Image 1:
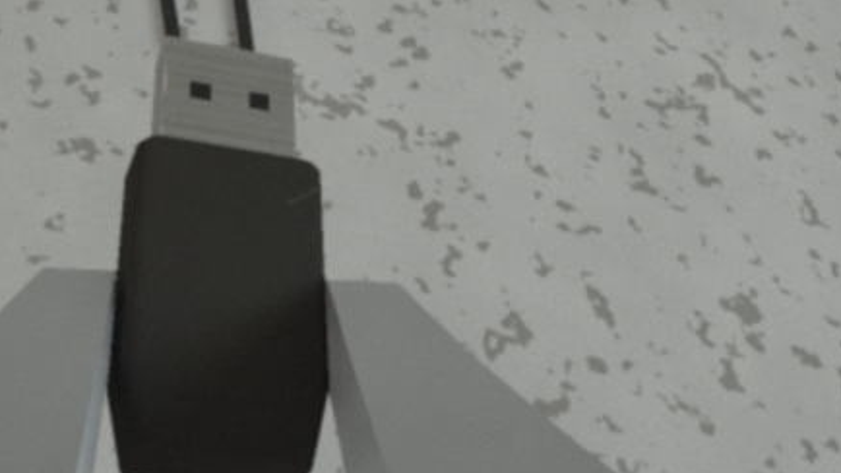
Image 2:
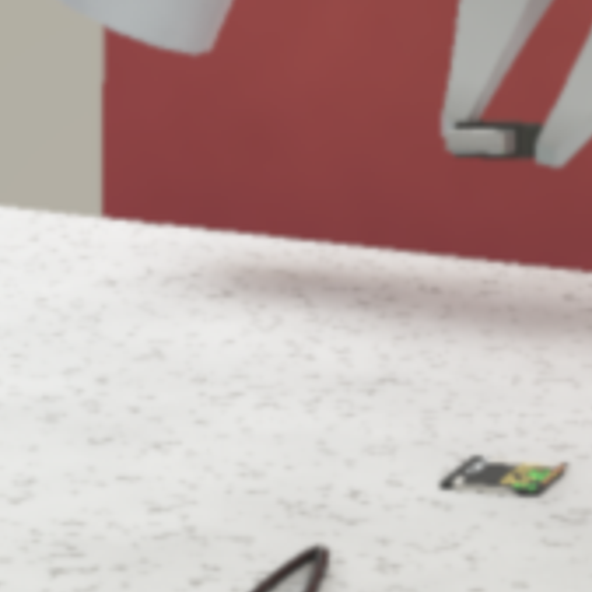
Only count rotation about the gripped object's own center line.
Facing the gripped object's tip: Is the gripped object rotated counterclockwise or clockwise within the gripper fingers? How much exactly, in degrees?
counterclockwise, 12°
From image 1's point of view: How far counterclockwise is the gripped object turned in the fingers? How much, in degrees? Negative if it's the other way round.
-12
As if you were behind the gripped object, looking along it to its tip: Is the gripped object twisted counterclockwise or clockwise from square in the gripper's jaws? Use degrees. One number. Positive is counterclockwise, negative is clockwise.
-12
